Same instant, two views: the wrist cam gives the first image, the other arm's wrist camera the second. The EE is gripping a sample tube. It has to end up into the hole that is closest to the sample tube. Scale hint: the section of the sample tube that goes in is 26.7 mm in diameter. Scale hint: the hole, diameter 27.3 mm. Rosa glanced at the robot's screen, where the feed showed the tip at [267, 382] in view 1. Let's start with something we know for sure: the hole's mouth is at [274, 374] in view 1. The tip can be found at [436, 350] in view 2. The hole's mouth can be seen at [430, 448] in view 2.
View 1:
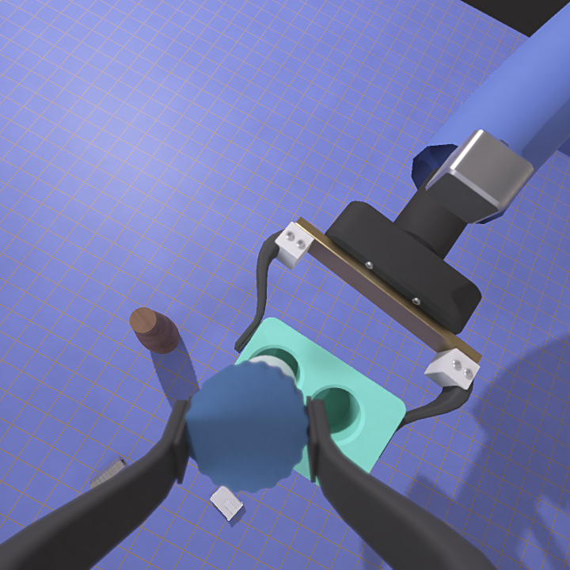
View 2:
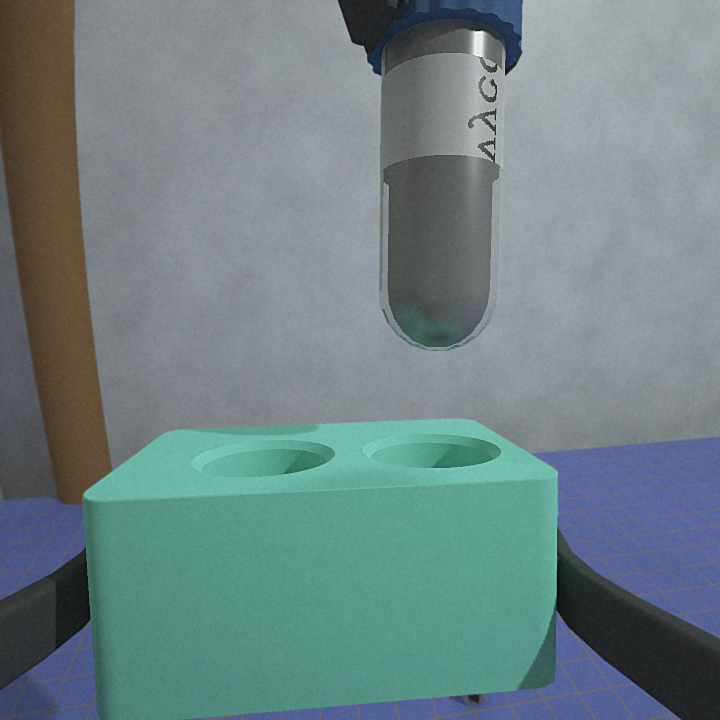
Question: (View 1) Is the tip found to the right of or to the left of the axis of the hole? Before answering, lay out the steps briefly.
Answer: Tip at [267, 382], hole at [274, 374]
Gap along the axis ≈ 22.2 mm
Pushed straight in, it lands at [269, 375]
Its miss has a component of 5.2 px to the left
Scale that way ≈ 1.95 px/mm
Offset = 5.2 / 1.95 = 2.7 mm
So: left

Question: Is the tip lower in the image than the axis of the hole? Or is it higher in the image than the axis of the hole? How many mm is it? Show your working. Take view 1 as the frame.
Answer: Tip at [267, 382], hole at [274, 374]
Gap along the axis ≈ 22.2 mm
Pushed straight in, it lands at [269, 375]
Its miss has a component of 0.5 px toward the bottom of the picture
Scale that way ≈ 1.97 px/mm
Offset = 0.5 / 1.97 = 0.3 mm
So: lower, 0.3 mm

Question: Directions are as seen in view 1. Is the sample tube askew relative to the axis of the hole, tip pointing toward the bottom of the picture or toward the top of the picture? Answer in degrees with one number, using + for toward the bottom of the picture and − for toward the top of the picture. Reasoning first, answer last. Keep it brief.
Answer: Tip at [267, 382]
50 mm back along its center line: [256, 405]
If it were straight, that would be at [263, 405]
The difference has a component of 0.2 px toward the bottom of the picture
At about 3.03 px/mm, that's 0.2 / 3.03 = 0.1 mm
Its tail end leans asin(0.1 / 50) = 0° that way
So: 0

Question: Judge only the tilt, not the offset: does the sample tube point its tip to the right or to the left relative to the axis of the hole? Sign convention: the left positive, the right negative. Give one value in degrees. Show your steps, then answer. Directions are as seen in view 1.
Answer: Tip at [267, 382]
50 mm back along its center line: [256, 405]
If it were straight, that would be at [263, 405]
The difference has a component of 6.4 px to the left
At about 2.97 px/mm, that's 6.4 / 2.97 = 2.2 mm
Its tail end leans asin(2.2 / 50) = 3° that way, so its tip points to the right
So: -3

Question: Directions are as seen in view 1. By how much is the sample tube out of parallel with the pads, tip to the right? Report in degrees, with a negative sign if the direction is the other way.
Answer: 3

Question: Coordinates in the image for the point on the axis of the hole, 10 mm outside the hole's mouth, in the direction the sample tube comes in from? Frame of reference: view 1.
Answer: [273, 377]

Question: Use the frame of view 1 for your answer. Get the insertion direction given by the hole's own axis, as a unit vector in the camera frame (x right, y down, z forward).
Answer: [-0.01, 0.07, 1.00]

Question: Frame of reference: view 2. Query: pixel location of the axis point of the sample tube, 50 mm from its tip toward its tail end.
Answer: [441, 124]

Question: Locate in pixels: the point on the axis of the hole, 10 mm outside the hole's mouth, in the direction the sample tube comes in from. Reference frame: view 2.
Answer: [430, 405]

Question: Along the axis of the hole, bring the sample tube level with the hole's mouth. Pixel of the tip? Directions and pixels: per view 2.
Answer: [437, 446]

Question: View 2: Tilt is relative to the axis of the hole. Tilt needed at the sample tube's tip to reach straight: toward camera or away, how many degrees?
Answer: Away, 2°

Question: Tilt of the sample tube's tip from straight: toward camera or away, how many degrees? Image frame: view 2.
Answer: Toward, 2°
